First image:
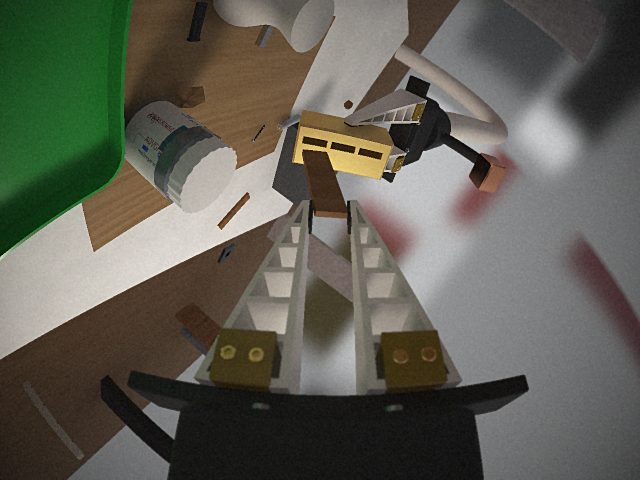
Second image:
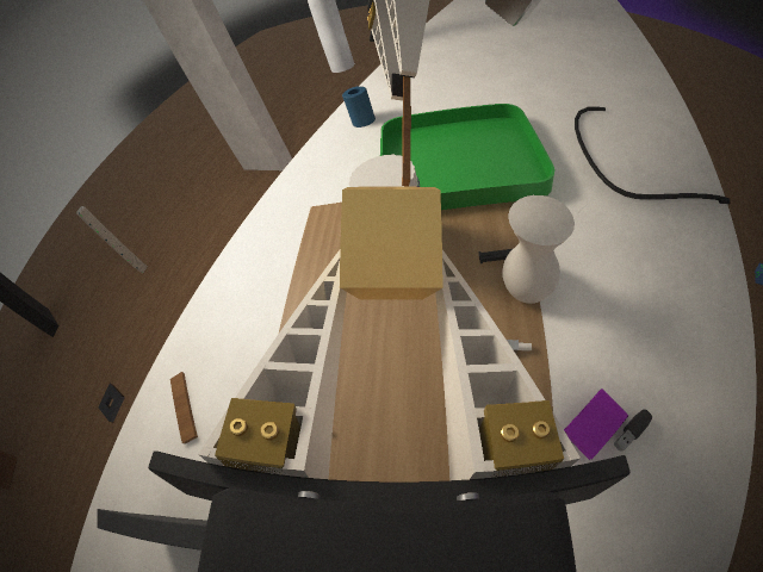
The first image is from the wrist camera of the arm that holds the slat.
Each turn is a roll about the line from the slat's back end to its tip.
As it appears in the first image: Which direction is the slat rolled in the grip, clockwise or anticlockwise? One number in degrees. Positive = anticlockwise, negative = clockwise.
-13
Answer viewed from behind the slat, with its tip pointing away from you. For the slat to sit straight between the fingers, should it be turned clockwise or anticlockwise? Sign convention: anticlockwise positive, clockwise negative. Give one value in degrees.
13
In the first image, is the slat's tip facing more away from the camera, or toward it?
Away
